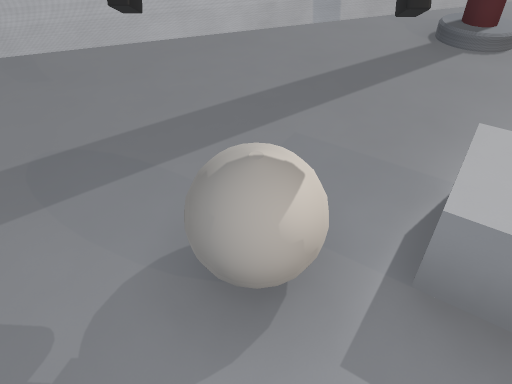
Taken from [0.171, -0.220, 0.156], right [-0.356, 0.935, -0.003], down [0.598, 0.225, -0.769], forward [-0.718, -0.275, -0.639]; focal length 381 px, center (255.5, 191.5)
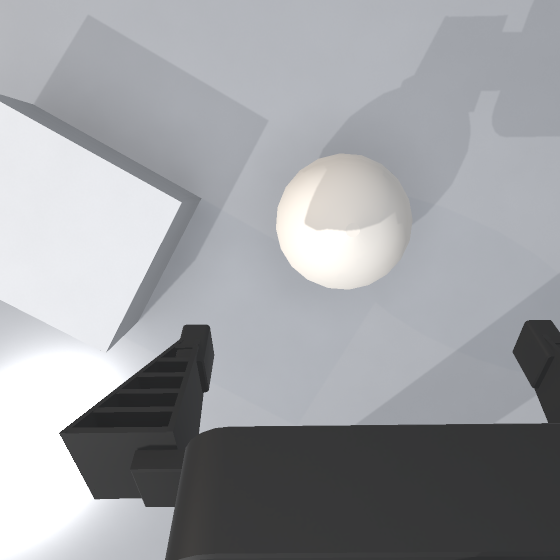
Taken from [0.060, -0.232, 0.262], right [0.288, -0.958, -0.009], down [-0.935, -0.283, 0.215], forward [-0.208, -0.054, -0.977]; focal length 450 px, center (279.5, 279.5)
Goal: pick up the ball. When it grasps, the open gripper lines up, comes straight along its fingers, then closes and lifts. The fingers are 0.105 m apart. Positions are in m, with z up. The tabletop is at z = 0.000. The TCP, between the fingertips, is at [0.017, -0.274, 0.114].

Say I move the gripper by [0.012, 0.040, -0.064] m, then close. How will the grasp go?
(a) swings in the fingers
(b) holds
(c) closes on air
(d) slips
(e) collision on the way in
e
